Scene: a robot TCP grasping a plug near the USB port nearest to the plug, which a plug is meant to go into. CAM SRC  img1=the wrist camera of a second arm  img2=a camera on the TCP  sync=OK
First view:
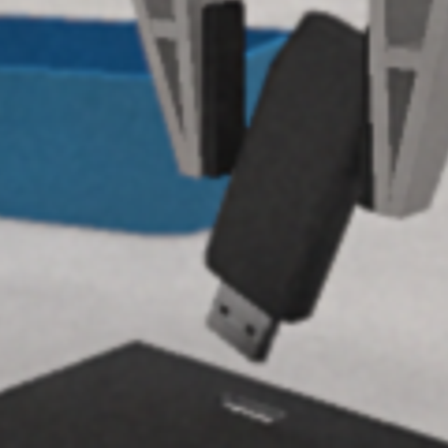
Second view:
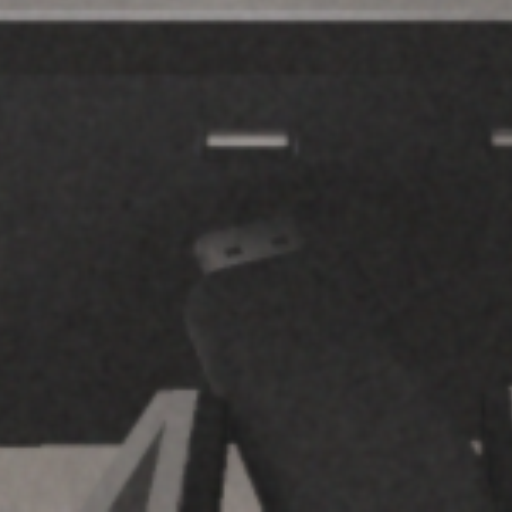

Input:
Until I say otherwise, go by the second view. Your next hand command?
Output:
Tilt the plug's back end 21° left and 4° away from the camera, pivoting on its tip. Move the plug 1 mm left and 3 mm toward the camera. Then push it straight in.

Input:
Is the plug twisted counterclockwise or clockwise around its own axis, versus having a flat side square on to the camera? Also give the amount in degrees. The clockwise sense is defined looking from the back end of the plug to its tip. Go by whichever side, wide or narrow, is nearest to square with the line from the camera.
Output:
22° clockwise
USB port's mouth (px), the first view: (249, 406)
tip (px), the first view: (235, 343)
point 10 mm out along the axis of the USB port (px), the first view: (250, 318)
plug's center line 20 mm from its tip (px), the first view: (296, 180)
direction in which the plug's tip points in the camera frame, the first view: [-0.26, 0.85, 0.46]
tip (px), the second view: (244, 237)
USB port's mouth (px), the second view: (246, 146)
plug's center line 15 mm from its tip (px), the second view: (305, 355)
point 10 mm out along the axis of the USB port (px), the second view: (236, 217)
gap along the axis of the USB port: 8 mm
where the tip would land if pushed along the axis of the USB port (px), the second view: (251, 177)
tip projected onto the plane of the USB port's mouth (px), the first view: (234, 416)

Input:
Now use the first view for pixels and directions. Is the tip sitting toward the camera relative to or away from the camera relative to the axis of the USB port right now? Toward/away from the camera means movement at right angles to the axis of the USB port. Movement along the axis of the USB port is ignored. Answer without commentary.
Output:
toward

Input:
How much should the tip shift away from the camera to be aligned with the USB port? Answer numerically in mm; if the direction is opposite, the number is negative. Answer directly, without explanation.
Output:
3
